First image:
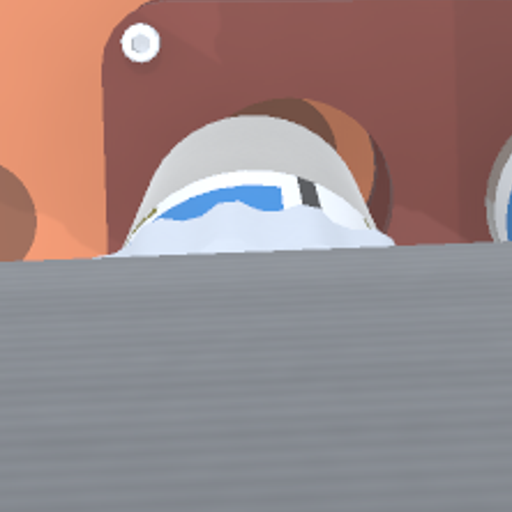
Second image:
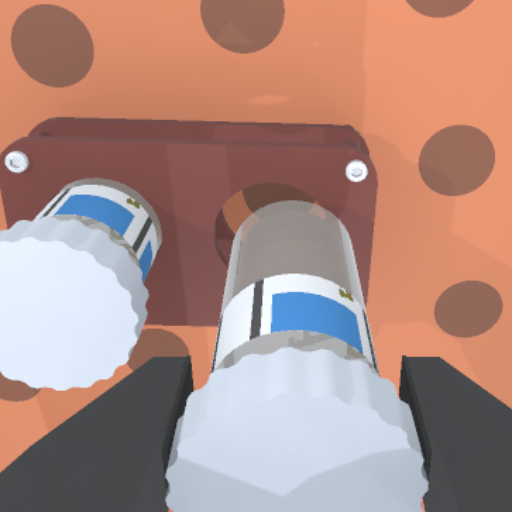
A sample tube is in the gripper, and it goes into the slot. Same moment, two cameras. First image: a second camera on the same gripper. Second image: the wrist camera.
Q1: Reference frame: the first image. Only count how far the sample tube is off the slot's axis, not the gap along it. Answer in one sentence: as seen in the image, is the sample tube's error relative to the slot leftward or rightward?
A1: Its error is leftward.
